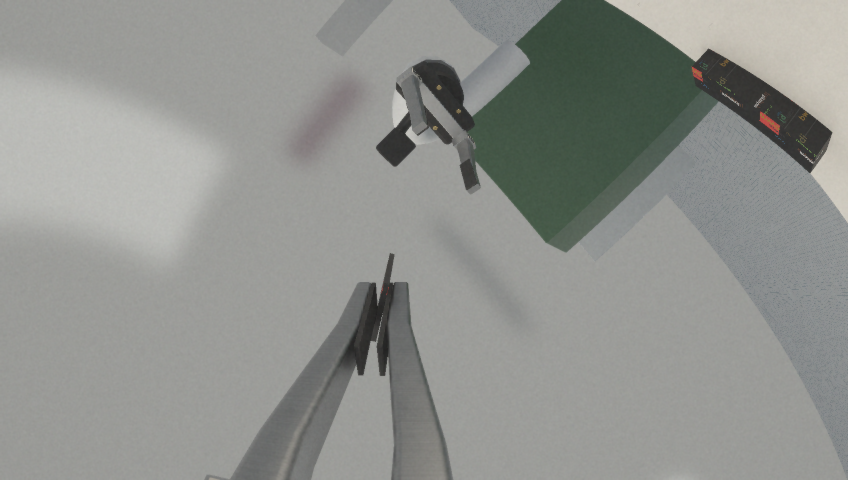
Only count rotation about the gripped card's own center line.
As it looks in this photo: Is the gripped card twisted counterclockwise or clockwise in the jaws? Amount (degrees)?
clockwise, 15.2°

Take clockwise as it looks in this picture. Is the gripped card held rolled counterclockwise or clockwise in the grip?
clockwise

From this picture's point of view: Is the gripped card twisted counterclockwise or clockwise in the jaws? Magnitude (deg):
clockwise, 15.2°

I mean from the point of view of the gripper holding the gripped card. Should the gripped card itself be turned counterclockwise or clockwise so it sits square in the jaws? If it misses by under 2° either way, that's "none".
counterclockwise
